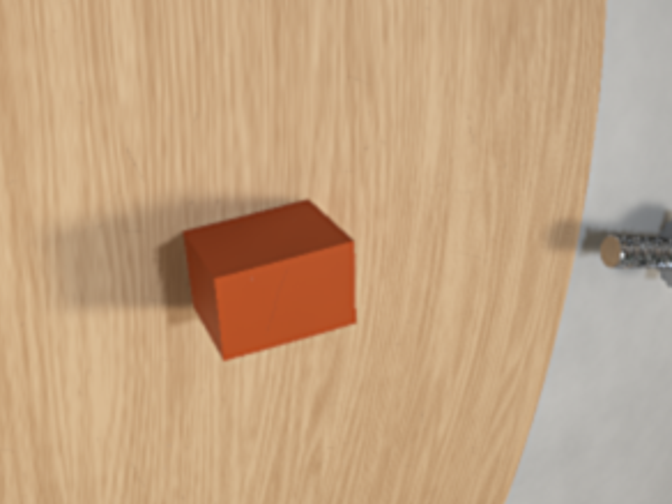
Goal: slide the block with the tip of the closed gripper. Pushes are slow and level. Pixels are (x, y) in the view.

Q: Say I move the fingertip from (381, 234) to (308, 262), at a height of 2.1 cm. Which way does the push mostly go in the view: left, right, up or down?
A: left

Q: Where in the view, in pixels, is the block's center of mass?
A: (269, 276)

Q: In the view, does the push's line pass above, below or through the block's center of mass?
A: Through it

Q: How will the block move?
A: It slides along with almost no turn.
